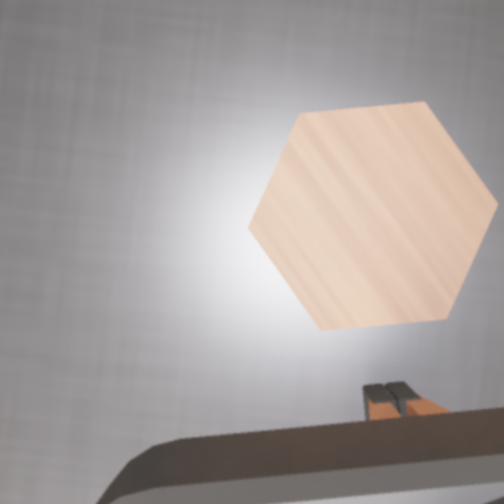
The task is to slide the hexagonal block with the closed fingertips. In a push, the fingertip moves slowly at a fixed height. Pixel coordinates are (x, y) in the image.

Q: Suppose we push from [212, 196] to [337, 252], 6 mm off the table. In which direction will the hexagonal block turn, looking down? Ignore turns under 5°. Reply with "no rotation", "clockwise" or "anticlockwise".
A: anticlockwise
